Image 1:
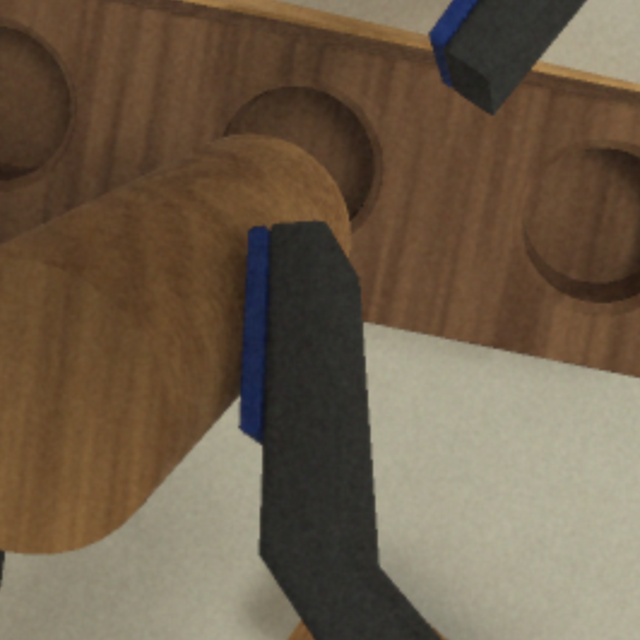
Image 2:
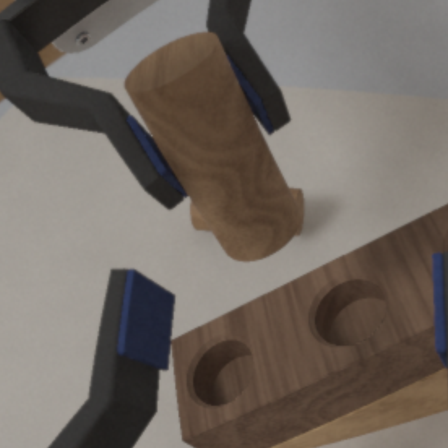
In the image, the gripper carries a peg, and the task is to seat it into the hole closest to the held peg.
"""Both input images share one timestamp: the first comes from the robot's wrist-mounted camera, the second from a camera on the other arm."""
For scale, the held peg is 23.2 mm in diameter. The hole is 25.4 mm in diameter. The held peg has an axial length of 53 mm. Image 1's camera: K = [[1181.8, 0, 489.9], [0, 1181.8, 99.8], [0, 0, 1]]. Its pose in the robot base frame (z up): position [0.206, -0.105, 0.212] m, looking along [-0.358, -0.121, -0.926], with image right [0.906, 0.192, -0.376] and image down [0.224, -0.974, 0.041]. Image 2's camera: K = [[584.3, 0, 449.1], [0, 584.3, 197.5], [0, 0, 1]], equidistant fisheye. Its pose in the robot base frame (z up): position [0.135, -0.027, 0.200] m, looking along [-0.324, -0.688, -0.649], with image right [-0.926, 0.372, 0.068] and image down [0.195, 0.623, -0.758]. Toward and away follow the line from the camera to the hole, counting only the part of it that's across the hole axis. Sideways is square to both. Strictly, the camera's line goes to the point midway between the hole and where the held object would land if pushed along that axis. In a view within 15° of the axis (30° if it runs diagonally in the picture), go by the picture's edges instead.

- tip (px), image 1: [254, 230]
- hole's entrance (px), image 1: [293, 166]
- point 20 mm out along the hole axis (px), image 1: [264, 190]
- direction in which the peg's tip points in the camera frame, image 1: [0.14, -0.14, 0.98]
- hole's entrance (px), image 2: [347, 308]
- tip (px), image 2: [261, 228]
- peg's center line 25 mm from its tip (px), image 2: [220, 156]
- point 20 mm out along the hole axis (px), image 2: [322, 275]
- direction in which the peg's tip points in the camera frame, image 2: [0.19, 0.71, 0.68]
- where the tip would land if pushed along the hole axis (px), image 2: [334, 320]
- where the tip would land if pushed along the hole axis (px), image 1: [329, 161]
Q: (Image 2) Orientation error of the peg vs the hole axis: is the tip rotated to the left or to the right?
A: left
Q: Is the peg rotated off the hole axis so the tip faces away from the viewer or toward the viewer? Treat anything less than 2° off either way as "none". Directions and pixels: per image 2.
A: none
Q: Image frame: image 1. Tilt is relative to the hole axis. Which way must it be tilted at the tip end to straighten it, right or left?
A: left
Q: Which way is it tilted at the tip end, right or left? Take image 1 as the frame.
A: right
